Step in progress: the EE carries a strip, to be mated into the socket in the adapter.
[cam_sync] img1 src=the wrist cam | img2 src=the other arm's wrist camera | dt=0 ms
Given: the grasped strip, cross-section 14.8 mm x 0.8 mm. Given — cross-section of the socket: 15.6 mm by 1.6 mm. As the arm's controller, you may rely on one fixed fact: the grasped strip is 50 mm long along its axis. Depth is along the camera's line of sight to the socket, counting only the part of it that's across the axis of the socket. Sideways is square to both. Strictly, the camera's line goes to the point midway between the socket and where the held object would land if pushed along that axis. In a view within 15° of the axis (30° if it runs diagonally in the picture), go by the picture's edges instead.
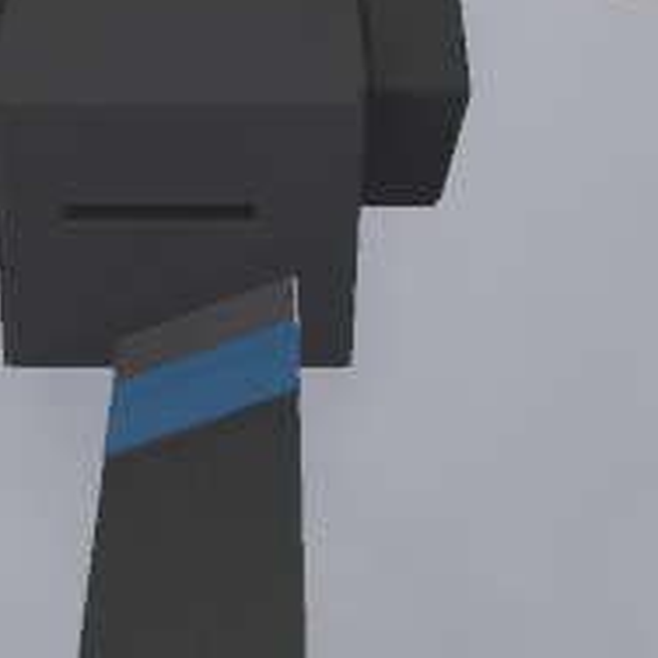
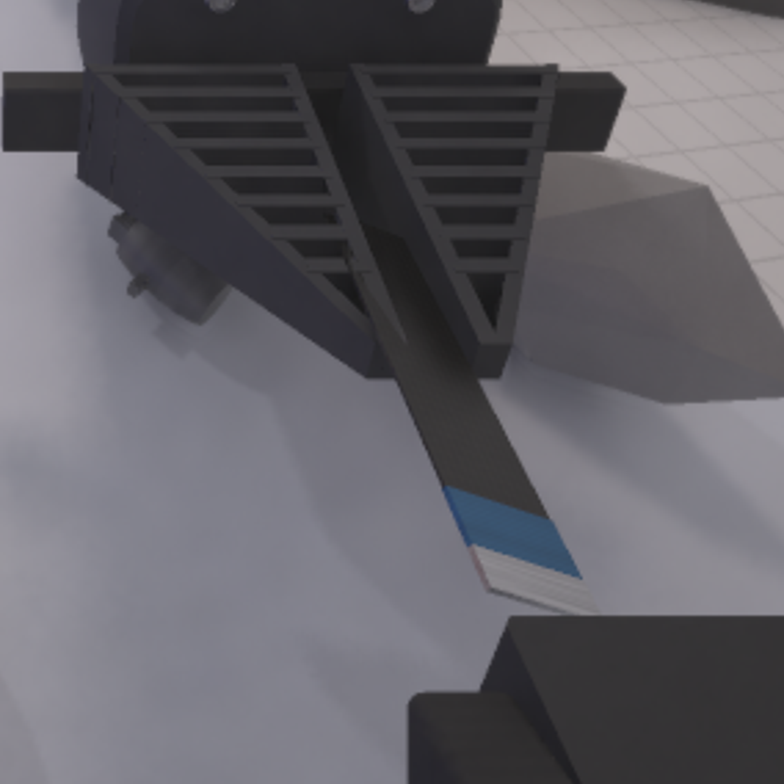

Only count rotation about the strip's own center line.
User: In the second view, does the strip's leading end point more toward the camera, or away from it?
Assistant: Toward
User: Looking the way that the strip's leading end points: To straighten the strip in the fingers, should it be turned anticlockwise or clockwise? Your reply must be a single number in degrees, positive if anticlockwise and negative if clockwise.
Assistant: -26
